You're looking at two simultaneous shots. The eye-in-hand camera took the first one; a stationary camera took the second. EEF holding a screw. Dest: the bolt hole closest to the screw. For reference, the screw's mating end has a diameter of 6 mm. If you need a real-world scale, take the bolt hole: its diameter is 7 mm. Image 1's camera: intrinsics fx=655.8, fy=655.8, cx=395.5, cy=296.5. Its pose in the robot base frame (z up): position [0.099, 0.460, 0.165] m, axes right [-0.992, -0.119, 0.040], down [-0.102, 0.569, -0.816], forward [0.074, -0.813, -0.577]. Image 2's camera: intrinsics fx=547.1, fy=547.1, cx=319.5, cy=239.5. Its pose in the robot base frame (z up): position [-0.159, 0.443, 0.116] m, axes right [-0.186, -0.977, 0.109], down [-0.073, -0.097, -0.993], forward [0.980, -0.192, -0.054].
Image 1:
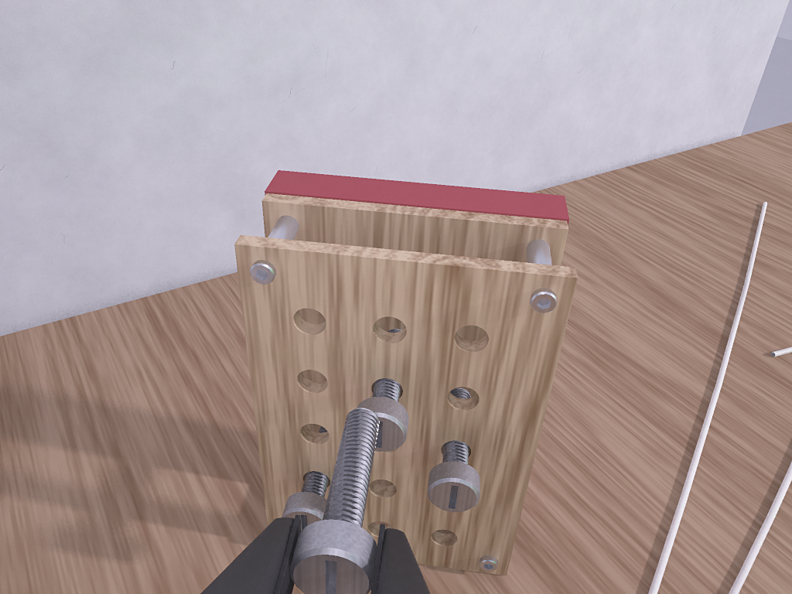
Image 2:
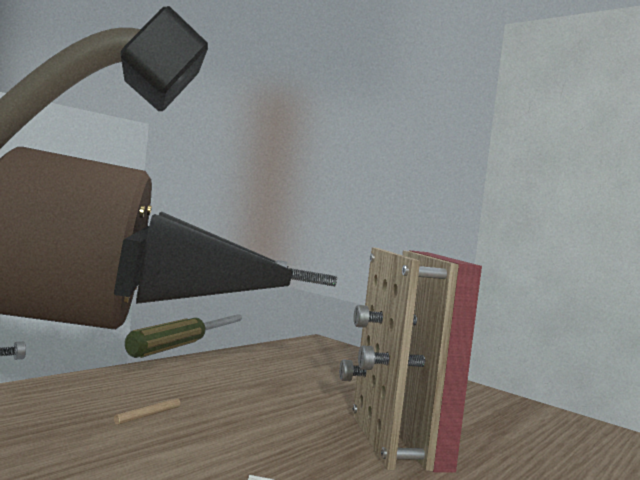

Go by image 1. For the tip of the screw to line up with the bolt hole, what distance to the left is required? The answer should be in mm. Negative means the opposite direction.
-1.4

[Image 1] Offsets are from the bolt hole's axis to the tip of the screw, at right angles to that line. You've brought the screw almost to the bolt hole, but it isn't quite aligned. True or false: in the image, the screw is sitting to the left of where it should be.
True

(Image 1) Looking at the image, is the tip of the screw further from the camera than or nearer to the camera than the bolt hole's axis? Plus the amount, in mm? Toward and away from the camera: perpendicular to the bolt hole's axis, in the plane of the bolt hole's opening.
further, 0.3 mm

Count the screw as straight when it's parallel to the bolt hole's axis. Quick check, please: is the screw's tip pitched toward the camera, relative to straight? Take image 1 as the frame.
No
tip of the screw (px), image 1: (362, 419)
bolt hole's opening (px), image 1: (389, 330)
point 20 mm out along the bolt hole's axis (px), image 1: (375, 397)
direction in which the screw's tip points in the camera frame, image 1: [0.09, -0.50, 0.86]
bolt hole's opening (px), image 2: (384, 285)
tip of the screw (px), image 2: (335, 281)
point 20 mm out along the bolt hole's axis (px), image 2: (347, 282)
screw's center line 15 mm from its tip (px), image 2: (307, 276)
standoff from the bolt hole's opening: 25.7 mm
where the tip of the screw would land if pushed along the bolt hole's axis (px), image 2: (383, 285)
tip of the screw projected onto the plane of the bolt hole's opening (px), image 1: (382, 330)

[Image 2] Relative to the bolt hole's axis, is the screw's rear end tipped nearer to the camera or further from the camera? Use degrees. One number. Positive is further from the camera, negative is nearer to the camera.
-2

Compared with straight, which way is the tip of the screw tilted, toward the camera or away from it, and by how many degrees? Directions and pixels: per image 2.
Away from the camera, 2°
